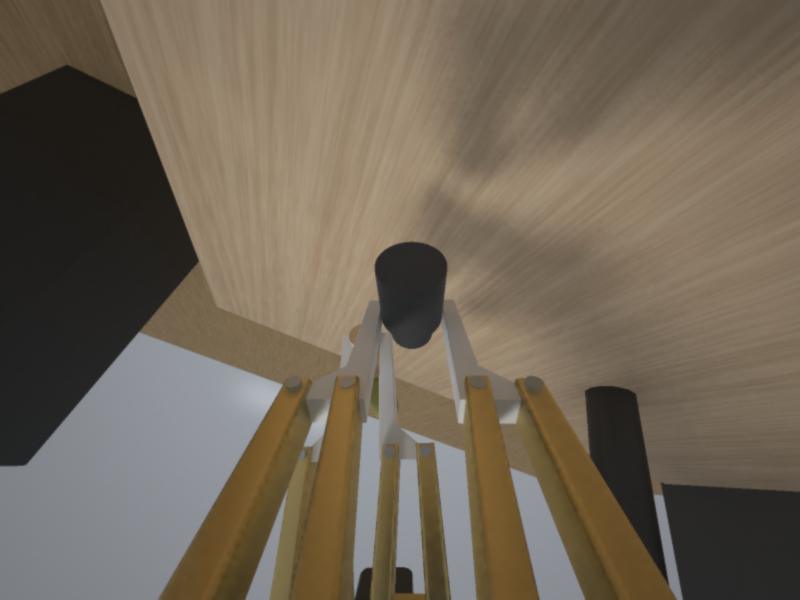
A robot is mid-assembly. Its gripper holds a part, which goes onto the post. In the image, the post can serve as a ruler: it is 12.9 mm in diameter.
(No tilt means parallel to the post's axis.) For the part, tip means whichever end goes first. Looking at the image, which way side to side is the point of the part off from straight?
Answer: Left

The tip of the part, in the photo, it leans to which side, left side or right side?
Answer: left

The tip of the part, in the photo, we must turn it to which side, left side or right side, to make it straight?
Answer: right

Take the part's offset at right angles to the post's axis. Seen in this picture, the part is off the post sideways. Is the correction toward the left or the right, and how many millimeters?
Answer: Toward the left, 22.9 mm
